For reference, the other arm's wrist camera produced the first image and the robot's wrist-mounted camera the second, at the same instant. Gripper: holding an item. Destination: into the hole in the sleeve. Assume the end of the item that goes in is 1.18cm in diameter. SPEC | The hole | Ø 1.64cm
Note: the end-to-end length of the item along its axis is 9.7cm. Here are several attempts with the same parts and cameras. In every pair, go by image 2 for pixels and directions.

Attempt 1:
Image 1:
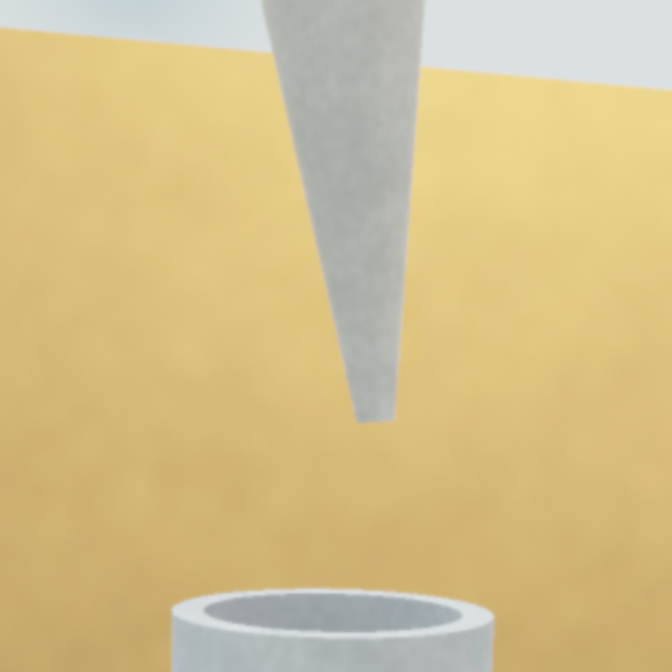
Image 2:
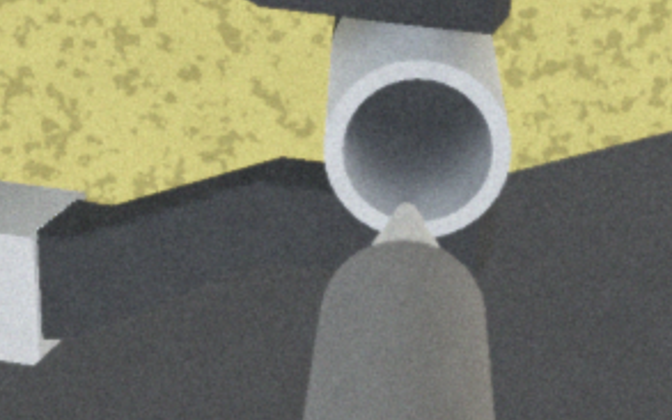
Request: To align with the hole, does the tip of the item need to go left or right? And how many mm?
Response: 1.5 mm right
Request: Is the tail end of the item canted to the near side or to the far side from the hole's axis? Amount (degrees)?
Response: 5.9 degrees to the near side
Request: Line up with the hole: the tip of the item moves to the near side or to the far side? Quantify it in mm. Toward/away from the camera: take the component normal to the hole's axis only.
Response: 2.3 mm to the near side

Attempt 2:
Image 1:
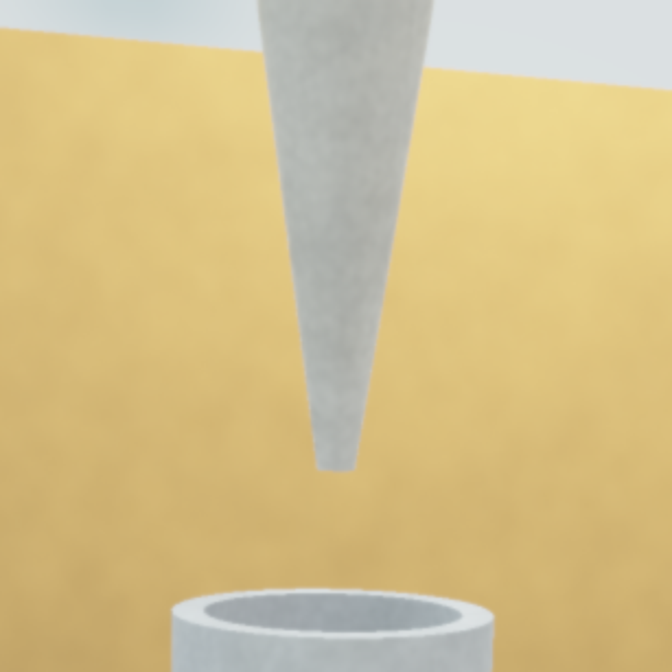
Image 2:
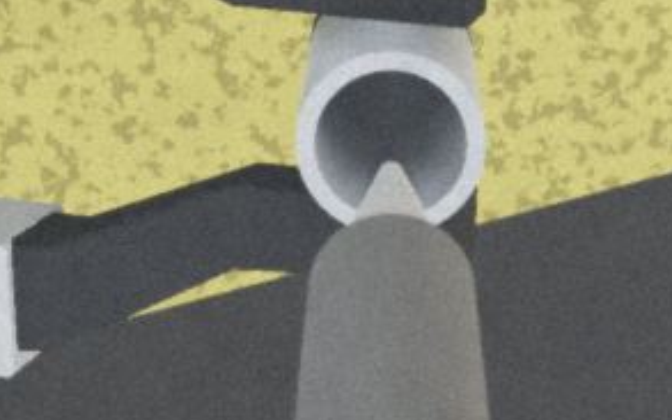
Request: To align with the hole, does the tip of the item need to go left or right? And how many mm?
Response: 0.0 mm
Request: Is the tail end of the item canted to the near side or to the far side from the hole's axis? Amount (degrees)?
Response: 0.0 degrees
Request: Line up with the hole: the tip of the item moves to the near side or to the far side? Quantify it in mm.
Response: 0.0 mm

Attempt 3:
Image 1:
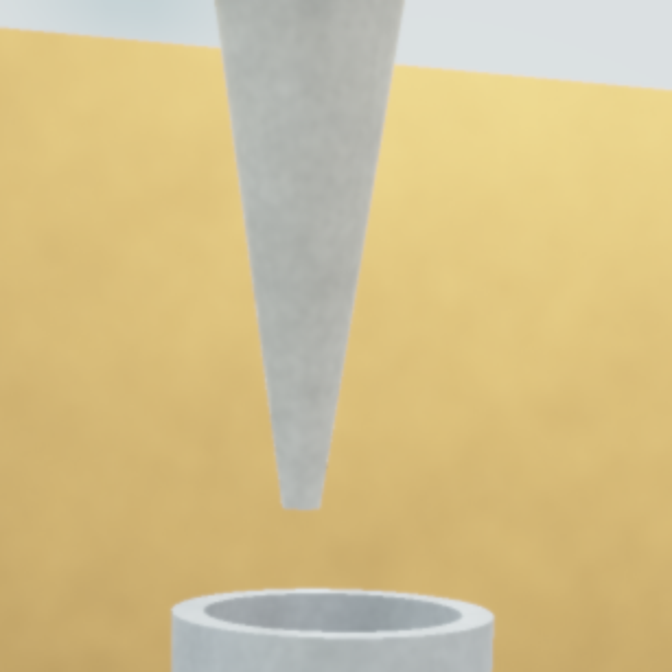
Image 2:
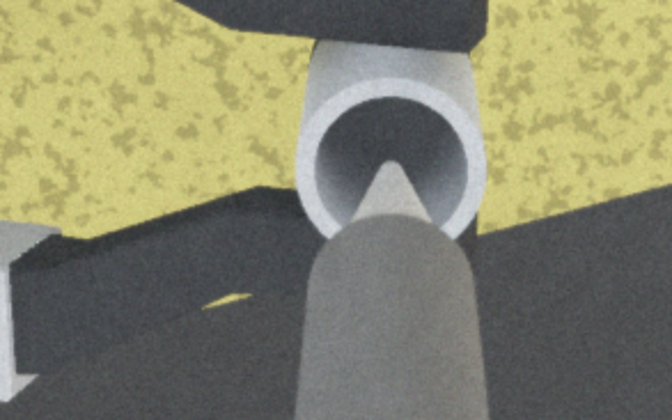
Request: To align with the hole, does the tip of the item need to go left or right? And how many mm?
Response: 0.0 mm
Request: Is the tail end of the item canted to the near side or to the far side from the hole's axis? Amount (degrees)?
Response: 0.0 degrees
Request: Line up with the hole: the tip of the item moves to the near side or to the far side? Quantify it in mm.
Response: 2.1 mm to the far side

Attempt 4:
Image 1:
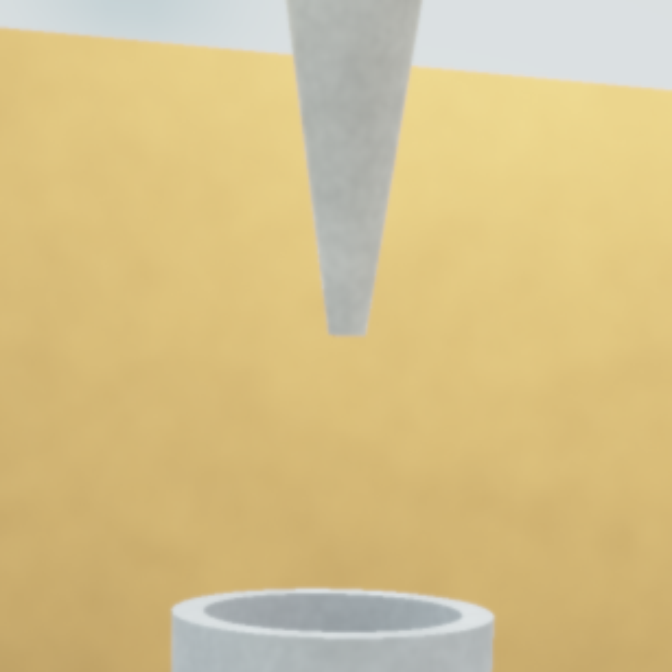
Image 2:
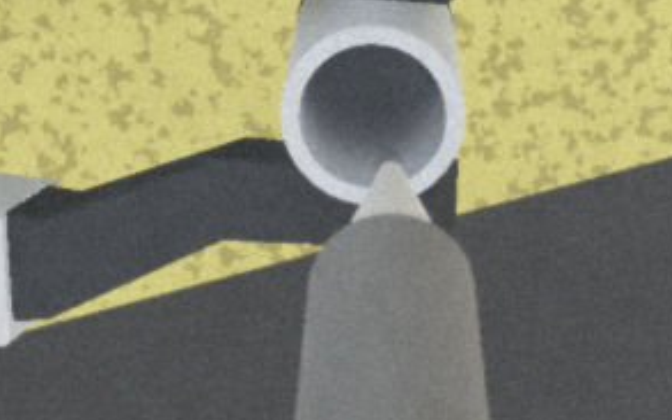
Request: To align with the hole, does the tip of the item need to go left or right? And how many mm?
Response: 2.0 mm left
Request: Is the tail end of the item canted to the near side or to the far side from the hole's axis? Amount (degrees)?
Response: 0.0 degrees
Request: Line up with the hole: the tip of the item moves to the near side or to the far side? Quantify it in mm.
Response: 0.6 mm to the near side
